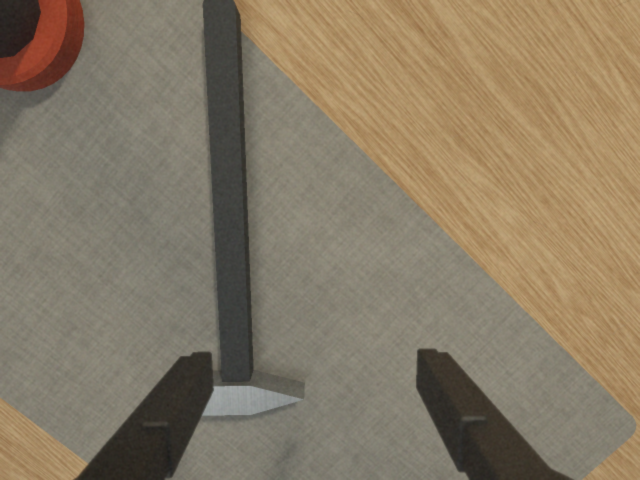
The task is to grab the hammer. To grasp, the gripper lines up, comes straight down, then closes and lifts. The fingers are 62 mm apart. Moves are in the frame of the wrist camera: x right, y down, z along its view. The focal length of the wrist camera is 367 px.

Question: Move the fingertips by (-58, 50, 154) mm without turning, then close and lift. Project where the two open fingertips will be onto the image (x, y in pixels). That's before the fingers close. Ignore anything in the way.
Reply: (195, 364) and (280, 362)

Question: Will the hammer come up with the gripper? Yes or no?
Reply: Yes

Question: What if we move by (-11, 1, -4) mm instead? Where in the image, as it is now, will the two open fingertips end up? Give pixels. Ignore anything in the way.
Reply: (172, 381) and (382, 377)

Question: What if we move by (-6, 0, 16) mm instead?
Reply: (210, 355) and (388, 352)

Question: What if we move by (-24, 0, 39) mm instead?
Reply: (181, 337) and (332, 335)

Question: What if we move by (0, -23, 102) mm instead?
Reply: (264, 269) and (370, 268)

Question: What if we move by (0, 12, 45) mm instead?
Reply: (244, 362) and (388, 360)

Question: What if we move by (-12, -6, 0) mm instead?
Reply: (172, 351) and (375, 349)

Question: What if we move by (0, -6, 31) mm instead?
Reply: (236, 326) and (395, 324)

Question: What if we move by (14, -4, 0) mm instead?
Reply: (258, 359) and (461, 356)
